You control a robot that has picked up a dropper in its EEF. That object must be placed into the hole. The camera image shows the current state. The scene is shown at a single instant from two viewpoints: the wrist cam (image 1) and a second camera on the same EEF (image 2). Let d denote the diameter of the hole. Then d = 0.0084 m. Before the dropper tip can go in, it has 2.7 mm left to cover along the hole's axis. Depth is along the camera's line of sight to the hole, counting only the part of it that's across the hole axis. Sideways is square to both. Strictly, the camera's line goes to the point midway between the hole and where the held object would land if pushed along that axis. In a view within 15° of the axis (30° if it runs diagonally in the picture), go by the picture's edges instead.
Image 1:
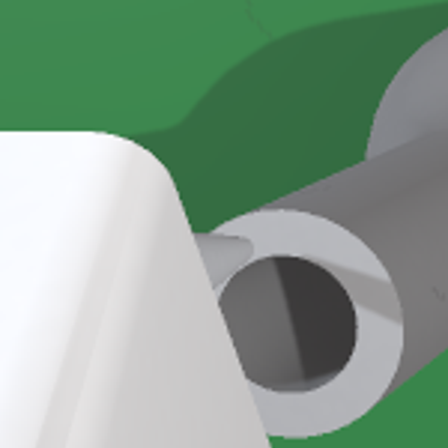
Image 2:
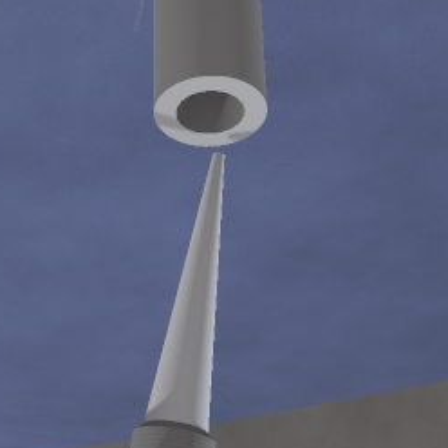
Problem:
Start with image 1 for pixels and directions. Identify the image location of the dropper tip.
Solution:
x=240, y=249

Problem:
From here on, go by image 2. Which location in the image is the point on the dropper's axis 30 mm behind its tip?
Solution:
x=182, y=384

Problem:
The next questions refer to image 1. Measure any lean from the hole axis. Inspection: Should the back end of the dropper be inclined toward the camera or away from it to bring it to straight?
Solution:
The back end should be inclined 11° away from the camera.

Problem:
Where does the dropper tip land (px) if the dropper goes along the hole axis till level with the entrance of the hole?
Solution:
x=257, y=241

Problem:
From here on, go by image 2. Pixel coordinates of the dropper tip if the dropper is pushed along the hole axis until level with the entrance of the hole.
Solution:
x=218, y=137

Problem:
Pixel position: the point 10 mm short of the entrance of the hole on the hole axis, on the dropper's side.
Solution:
x=212, y=181

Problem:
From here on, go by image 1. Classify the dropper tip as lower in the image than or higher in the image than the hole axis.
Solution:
Higher

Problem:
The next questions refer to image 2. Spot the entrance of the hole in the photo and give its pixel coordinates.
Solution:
x=210, y=112

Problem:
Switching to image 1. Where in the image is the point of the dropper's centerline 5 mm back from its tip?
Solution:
x=220, y=255

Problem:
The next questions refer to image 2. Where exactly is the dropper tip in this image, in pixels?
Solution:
x=218, y=155

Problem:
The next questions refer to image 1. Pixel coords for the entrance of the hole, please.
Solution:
x=286, y=324
